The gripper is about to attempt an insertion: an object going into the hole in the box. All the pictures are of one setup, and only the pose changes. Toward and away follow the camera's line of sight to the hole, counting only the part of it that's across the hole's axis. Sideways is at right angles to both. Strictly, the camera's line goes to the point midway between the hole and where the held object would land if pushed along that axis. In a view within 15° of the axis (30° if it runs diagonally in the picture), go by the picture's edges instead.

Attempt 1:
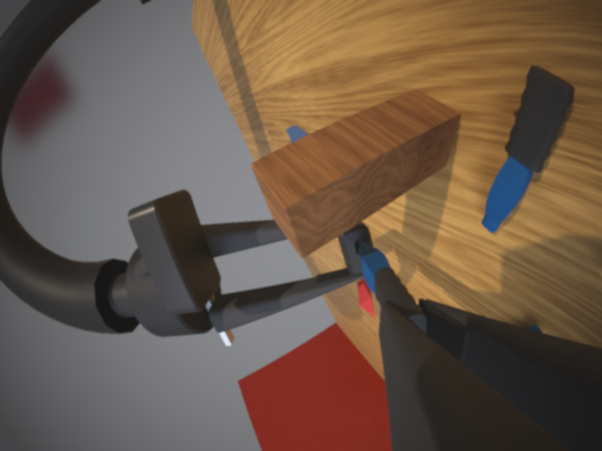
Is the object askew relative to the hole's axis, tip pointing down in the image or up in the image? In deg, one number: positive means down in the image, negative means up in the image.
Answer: -1

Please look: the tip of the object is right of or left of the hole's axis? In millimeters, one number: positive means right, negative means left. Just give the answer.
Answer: 0.5

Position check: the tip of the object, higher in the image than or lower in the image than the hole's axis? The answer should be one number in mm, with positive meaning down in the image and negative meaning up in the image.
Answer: 0.3

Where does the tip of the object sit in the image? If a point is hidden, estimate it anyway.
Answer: x=363, y=249

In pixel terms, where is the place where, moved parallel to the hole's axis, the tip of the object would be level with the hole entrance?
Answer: x=361, y=247

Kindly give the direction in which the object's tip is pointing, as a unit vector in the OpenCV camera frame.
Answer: [-0.02, -0.27, 0.96]

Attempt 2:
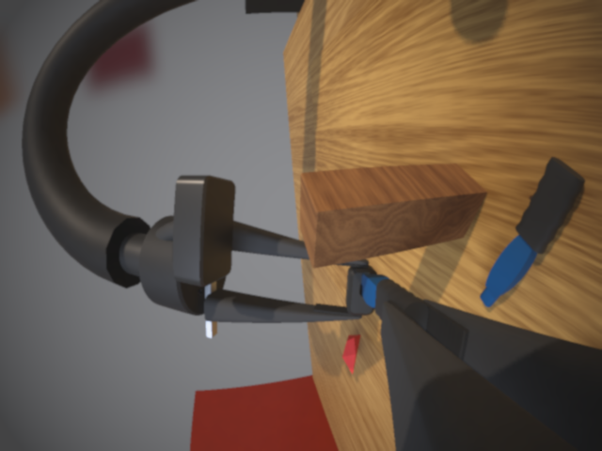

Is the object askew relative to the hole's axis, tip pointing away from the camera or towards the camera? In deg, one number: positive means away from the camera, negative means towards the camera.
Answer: 1

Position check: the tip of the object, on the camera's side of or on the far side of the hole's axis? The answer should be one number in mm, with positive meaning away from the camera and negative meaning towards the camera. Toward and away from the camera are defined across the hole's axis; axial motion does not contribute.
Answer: -8.2

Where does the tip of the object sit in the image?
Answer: x=365, y=279

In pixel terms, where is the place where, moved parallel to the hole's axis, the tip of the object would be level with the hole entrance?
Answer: x=364, y=276

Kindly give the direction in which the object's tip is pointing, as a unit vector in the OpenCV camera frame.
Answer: [0.01, 0.00, 1.00]

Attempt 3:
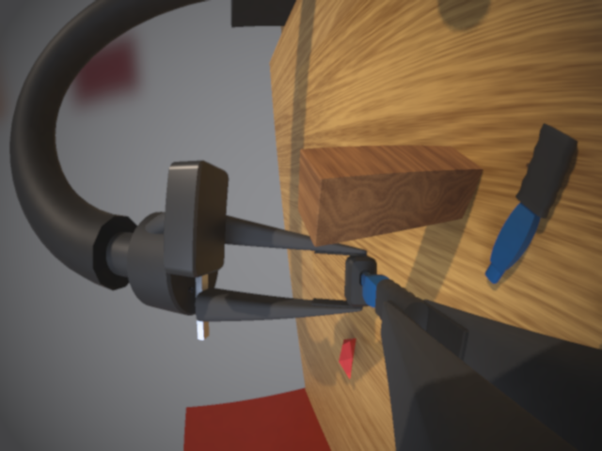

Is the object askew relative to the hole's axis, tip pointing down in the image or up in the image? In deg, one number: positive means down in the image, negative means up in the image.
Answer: 0

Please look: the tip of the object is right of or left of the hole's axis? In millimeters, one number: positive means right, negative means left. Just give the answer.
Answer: 0.0

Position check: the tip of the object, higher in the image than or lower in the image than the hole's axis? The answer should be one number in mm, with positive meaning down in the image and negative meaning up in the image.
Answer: 0.0

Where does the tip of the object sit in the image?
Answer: x=365, y=279

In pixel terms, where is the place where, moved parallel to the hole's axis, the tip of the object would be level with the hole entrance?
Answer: x=365, y=278

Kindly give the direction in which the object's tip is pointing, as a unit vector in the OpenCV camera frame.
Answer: [0.01, 0.00, 1.00]
